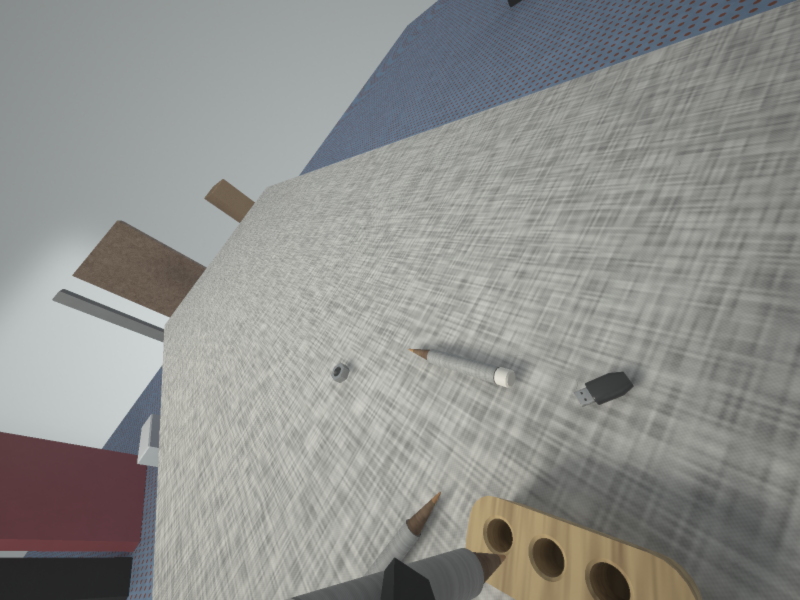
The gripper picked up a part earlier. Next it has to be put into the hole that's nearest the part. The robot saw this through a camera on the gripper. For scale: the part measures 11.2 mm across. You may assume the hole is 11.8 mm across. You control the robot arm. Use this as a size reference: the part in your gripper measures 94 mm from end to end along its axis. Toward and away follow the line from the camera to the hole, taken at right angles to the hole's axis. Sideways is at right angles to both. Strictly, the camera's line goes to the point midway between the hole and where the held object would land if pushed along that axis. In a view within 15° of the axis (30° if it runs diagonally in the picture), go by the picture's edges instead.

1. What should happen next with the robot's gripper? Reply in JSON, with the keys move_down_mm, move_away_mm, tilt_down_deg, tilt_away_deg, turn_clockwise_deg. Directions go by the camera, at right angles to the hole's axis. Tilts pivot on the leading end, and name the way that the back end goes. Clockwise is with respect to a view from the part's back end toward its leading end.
{"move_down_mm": 0.2, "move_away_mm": -6.3, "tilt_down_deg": -7, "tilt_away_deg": -2, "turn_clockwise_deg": 0}
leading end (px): x=504, y=556
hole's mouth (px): x=546, y=557
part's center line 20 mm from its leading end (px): x=476, y=567
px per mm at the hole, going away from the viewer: 2.6
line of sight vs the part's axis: 27°
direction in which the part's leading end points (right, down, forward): [0.65, 0.38, 0.66]
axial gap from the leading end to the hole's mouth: 24.6 mm
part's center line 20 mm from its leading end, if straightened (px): x=476, y=557
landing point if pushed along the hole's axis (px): x=530, y=556
